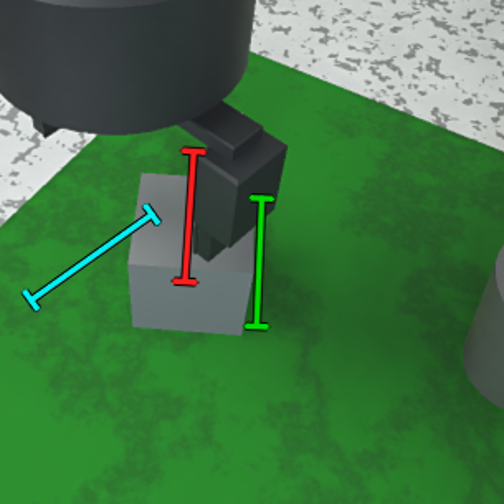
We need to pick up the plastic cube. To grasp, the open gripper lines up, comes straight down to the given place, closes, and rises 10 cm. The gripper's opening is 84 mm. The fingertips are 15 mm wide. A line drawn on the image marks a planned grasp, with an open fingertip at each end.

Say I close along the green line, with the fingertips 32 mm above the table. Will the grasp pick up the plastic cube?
Yes.
